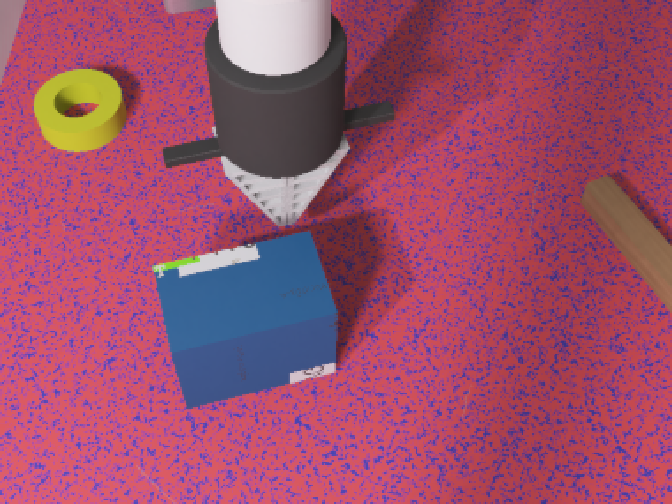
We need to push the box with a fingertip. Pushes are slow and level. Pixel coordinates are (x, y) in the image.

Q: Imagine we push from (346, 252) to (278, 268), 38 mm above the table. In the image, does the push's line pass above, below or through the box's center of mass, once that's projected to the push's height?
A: Above it

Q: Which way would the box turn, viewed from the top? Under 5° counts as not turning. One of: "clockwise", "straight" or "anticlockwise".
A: anticlockwise
